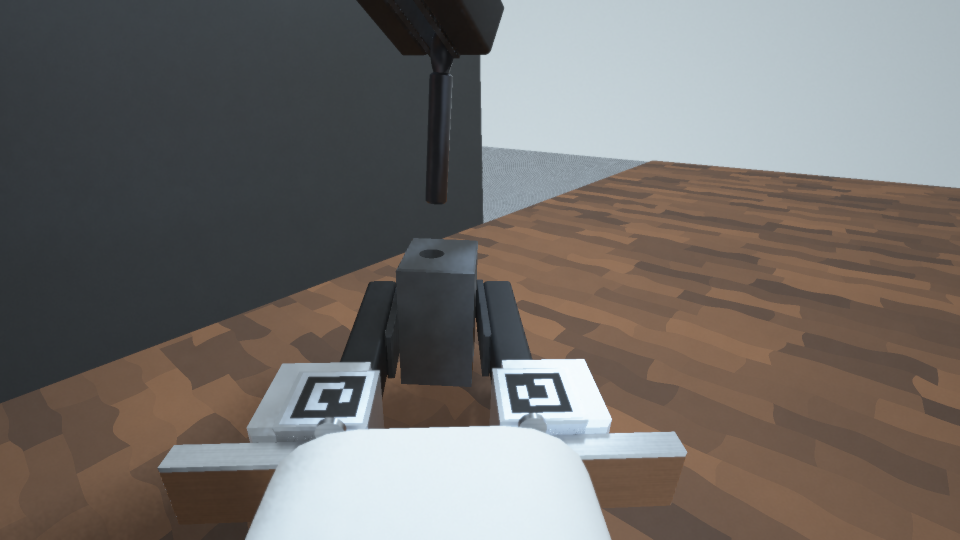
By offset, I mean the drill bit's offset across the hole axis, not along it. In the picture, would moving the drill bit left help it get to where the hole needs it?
Yes

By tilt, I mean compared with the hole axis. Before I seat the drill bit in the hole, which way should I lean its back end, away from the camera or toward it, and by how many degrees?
Toward the camera, by 5 degrees.

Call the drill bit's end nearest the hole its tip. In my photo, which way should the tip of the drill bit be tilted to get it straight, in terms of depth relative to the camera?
Away from the camera

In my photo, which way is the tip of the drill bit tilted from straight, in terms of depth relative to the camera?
Toward the camera

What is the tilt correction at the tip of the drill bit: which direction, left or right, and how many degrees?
Right, 3°
